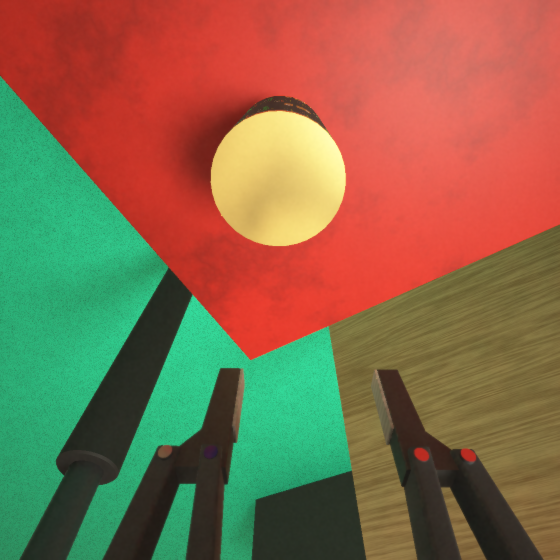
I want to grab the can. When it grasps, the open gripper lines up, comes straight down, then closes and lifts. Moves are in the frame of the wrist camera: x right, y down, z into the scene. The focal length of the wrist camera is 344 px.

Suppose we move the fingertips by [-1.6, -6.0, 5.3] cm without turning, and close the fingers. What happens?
The fingers miss it, and close on air.
